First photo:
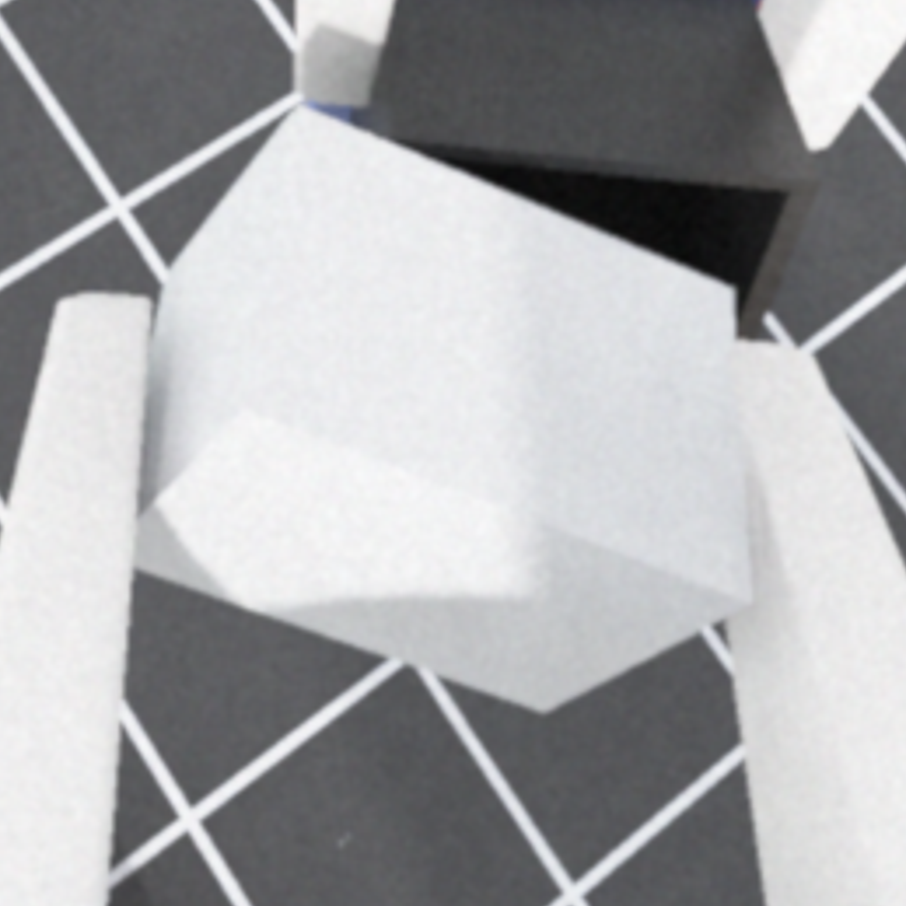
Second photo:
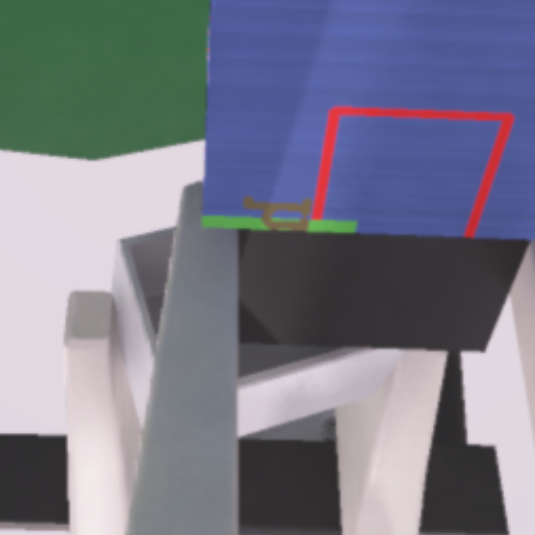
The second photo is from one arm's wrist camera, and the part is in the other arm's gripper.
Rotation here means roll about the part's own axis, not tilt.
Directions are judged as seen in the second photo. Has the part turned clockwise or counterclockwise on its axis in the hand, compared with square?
Counterclockwise
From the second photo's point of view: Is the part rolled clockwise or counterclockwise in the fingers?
Counterclockwise
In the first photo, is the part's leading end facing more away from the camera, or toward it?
Away
